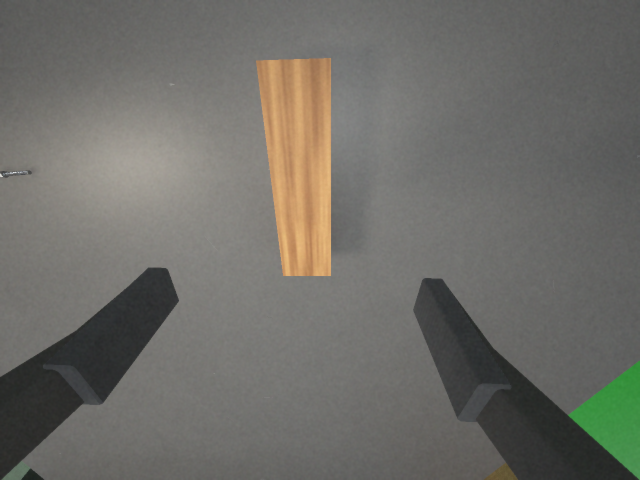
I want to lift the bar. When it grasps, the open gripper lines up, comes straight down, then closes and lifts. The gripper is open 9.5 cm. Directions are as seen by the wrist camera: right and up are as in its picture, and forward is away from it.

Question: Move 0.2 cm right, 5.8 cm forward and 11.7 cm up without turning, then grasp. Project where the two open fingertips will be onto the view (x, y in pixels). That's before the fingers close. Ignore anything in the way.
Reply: (232, 83) and (383, 88)

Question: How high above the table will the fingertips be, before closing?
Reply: 0.6 cm

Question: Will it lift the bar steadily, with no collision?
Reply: Yes.
